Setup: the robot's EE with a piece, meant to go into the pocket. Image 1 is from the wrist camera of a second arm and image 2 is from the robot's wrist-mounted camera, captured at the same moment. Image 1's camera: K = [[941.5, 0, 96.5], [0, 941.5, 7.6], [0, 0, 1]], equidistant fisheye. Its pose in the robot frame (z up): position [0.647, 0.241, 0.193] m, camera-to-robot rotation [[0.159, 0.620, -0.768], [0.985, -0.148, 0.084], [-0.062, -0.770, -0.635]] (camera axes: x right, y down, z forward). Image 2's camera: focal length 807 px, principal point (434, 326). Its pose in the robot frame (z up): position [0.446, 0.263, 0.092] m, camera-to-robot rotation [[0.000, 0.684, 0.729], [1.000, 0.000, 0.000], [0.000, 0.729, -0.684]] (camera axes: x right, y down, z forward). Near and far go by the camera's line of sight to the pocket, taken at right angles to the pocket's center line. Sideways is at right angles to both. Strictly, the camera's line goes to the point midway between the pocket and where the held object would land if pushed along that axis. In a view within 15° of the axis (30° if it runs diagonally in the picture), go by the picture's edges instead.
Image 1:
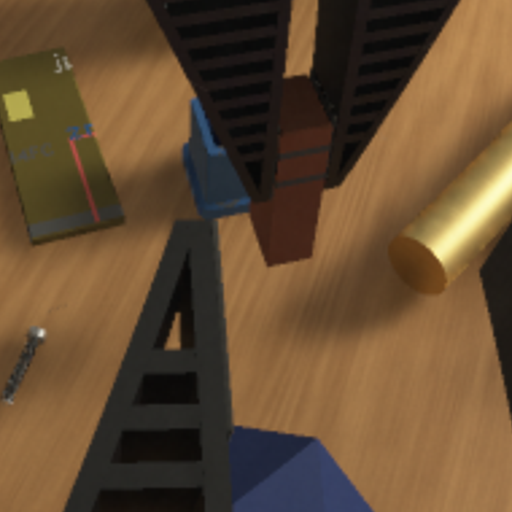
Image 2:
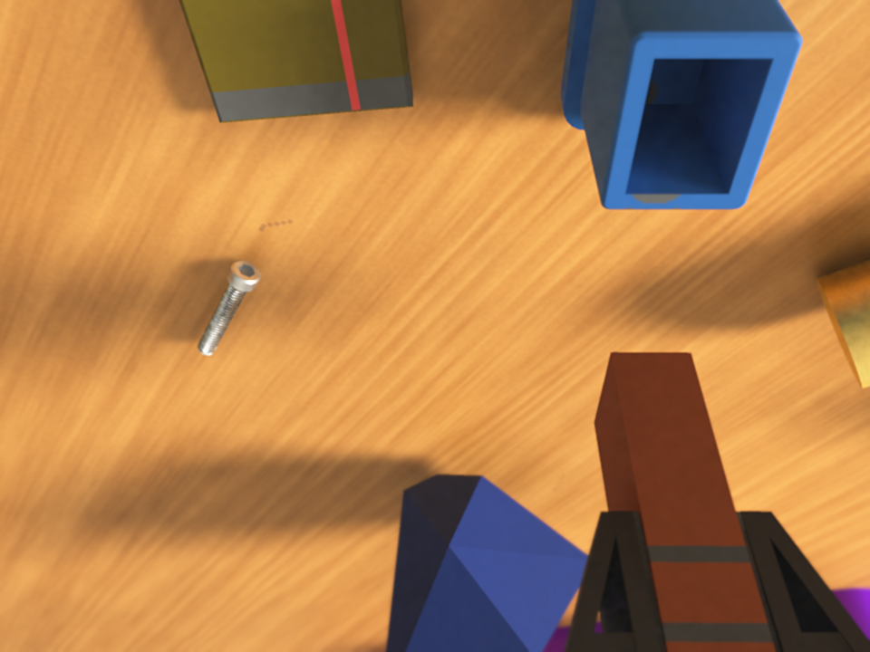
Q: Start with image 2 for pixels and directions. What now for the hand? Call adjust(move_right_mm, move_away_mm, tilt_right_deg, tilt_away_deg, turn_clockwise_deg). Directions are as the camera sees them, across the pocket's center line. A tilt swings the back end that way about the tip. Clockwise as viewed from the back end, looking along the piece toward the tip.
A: adjust(13.4, -36.4, 0, 0, 0)
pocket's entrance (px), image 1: (229, 120)
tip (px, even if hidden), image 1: (279, 237)
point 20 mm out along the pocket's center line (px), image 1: (231, 62)
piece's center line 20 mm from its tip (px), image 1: (286, 179)
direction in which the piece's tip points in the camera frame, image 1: [0.07, 0.77, 0.63]
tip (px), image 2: (639, 386)
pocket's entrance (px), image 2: (694, 131)
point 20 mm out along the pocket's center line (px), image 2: (746, 266)
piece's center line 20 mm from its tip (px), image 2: (668, 519)
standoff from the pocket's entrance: 0.16 cm
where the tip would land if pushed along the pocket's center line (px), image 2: (637, 377)
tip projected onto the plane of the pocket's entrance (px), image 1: (278, 241)
